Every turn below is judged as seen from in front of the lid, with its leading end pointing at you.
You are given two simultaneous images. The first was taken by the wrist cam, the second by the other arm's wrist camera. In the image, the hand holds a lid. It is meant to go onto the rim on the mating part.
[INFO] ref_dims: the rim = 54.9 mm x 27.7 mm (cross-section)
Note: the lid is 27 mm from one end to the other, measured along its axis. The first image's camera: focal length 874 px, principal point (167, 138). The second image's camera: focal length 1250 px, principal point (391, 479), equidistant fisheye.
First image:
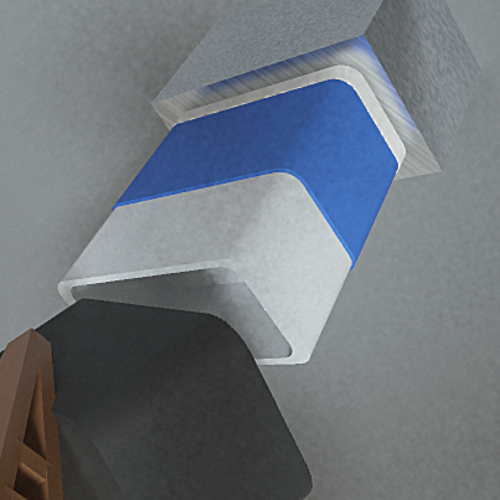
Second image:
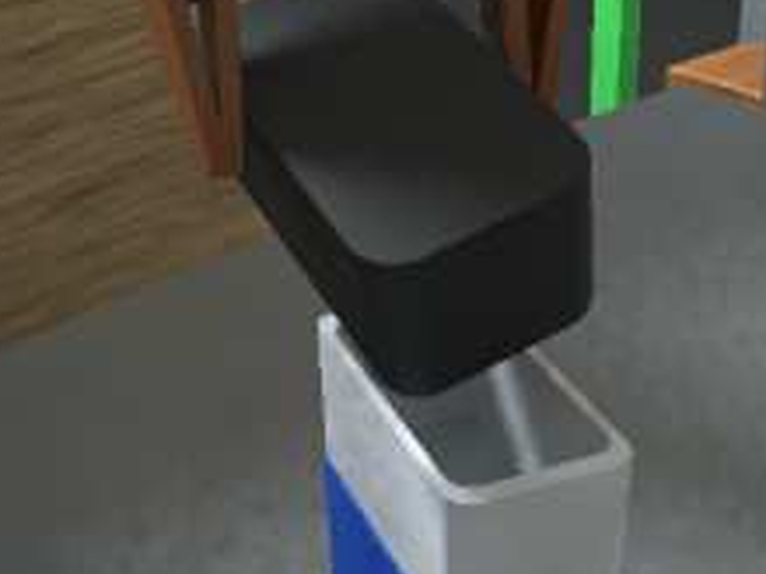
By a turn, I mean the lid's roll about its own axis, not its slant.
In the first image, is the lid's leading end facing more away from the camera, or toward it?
away

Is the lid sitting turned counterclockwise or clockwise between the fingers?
clockwise
